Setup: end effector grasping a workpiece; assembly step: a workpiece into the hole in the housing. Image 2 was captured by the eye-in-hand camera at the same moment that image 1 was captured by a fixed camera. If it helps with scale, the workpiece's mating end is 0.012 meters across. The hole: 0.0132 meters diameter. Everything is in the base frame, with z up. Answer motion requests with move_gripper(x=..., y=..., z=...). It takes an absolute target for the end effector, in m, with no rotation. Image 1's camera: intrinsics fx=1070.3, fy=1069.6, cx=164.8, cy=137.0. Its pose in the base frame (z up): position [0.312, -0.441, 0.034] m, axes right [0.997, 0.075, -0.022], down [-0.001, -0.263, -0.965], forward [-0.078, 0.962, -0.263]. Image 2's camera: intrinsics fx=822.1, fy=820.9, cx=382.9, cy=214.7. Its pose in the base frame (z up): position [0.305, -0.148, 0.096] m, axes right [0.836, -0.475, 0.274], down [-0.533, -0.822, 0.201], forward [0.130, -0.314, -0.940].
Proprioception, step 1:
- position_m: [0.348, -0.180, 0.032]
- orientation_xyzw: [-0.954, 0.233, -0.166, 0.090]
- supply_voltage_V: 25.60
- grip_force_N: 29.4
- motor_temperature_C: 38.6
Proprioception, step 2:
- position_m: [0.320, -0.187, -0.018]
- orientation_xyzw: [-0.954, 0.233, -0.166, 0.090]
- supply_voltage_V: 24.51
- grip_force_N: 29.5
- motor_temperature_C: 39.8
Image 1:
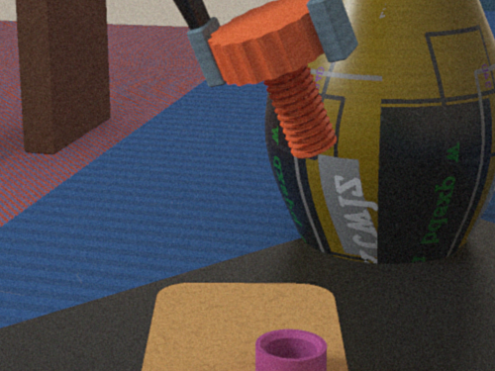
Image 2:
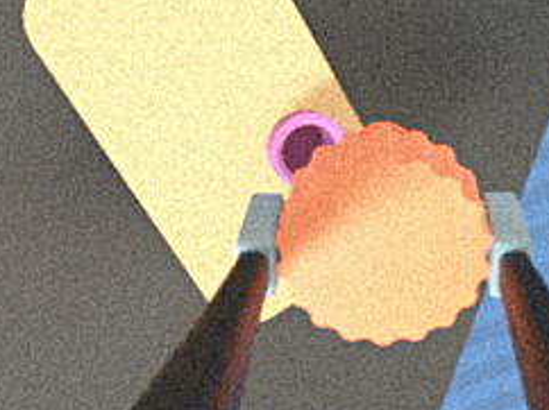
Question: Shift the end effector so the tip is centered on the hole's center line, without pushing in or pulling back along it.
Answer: move_gripper(x=0.314, y=-0.191, z=-0.018)
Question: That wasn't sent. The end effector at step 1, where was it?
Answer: [0.348, -0.180, 0.032]
